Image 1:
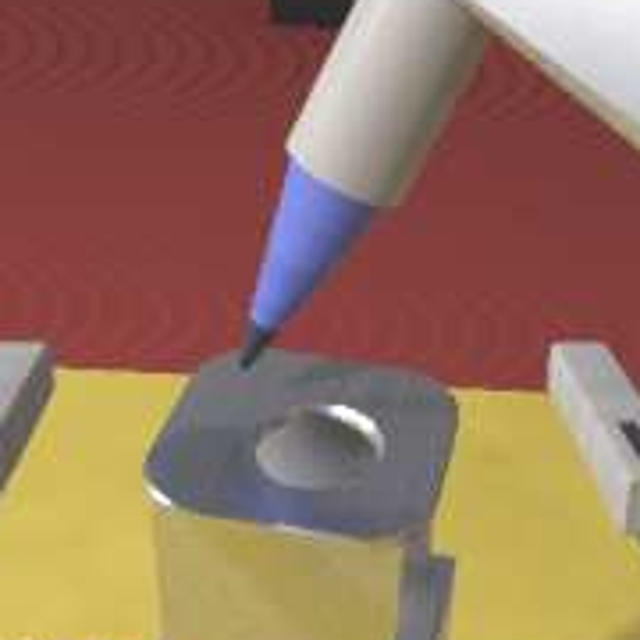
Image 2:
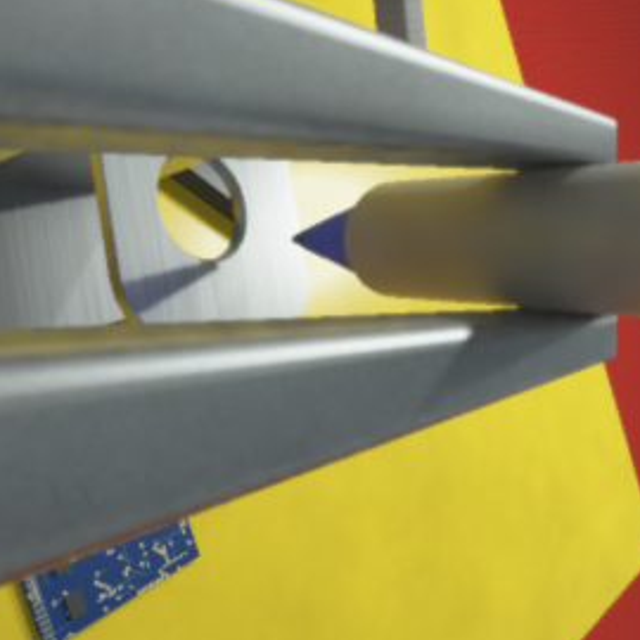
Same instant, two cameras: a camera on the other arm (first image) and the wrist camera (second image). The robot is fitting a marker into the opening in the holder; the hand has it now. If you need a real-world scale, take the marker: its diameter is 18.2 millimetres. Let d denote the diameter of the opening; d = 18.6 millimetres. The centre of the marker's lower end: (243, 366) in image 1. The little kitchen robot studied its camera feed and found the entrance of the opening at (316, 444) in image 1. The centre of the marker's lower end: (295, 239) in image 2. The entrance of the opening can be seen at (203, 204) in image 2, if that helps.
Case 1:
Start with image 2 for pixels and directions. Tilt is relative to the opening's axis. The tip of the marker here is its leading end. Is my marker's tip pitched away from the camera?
Yes.

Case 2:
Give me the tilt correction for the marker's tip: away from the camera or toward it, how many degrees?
Toward the camera, 26°

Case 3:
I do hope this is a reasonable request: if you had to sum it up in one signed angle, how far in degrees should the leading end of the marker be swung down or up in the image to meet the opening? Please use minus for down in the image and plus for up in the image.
-7°

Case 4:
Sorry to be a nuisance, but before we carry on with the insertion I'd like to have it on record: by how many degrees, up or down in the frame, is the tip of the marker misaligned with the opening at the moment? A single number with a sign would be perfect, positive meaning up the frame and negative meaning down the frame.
+7°

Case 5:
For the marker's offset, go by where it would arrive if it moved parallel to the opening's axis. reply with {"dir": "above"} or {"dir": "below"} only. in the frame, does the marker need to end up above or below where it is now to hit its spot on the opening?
{"dir": "above"}

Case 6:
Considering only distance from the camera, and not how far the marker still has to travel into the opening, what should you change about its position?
Move it closer to the camera

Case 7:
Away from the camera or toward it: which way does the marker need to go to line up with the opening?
toward
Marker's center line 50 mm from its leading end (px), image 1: (393, 78)
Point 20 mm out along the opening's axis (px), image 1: (317, 335)
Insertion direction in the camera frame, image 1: [-0.06, 0.78, 0.62]
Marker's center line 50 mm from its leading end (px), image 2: (450, 239)
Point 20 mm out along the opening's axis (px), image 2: (291, 174)
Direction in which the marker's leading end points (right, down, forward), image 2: [-0.63, 0.00, 0.77]
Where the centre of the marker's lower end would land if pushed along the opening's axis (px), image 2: (266, 247)
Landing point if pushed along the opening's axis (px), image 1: (244, 401)

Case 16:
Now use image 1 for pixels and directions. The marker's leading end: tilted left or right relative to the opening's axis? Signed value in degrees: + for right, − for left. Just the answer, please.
-26

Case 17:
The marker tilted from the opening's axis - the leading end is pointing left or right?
Left
